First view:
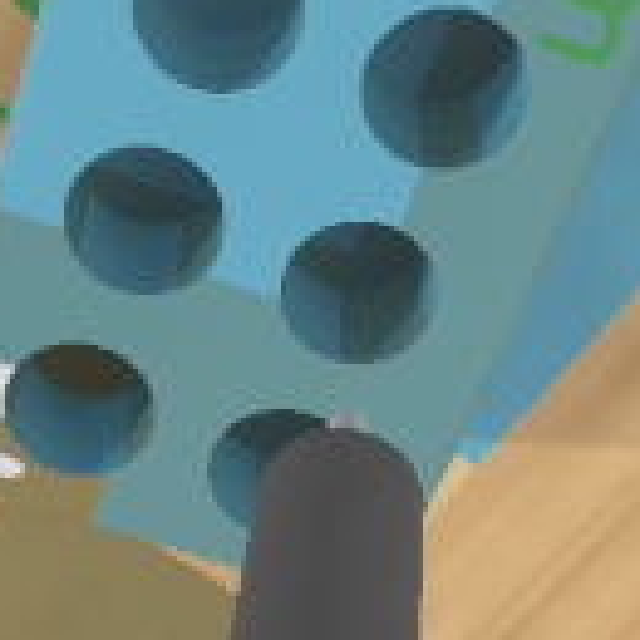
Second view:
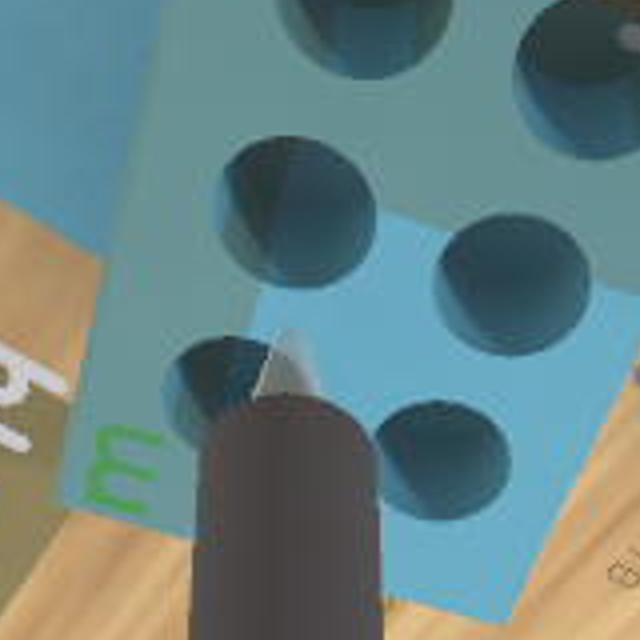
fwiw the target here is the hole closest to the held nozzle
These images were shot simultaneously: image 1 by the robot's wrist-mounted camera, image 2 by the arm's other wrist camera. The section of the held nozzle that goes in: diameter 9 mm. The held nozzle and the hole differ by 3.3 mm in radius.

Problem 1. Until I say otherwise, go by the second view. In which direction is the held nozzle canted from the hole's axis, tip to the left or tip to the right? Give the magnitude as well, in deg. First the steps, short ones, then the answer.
Tip at x=289, y=332
30 mm back along its center line: x=287, y=576
If it were straight, that would be at x=257, y=551
The difference has a component of 33.4 px to the right
At about 13.84 px/mm, that's 33.4 / 13.84 = 2.4 mm
Its rear end leans asin(2.4 / 30) = 5° that way, so its tip points to the left
Answer: 5 degrees left
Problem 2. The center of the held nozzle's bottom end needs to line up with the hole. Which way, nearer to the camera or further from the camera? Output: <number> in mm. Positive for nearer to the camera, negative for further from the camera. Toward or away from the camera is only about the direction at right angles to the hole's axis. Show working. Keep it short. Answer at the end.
The second view: tip at x=289, y=332, hole at x=294, y=215
The first view: tip at x=349, y=413, hole at x=358, y=294
Let g be the gap along the axis, d the offset away from the second view's camera, and s the offset to the right in the second view
s ≈ 1.1 mm
In the second view it looks 9.4 mm out along the axis: 0.46 g + 0.89 d - 0.01 s = 9.4
In the first view it looks 10.5 mm out along the axis: 0.45 g - 0.86 d - 0.24 s = 10.5
Solving: g = 22.2 mm, d = -0.9 mm
Answer: -0.9
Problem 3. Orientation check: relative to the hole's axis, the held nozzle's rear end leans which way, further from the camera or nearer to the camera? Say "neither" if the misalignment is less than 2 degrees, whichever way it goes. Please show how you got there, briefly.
Tip at x=289, y=332
30 mm back along its center line: x=287, y=576
If it were straight, that would be at x=257, y=551
The difference has a component of 21.9 px further from the camera
At about 10.69 px/mm, that's 21.9 / 10.69 = 2.0 mm
Its rear end leans asin(2.0 / 30) = 4° that way, so its tip points nearer to the camera
Answer: further
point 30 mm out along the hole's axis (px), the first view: x=366, y=453
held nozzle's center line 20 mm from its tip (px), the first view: x=338, y=519
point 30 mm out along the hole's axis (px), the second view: x=267, y=391
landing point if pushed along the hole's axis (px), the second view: x=307, y=208
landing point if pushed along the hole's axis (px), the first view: x=345, y=300
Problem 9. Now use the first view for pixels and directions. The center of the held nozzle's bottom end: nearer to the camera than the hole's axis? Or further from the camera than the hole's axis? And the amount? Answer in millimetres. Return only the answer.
0.6 mm further
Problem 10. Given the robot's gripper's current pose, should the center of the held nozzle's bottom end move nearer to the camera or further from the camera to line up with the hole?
nearer
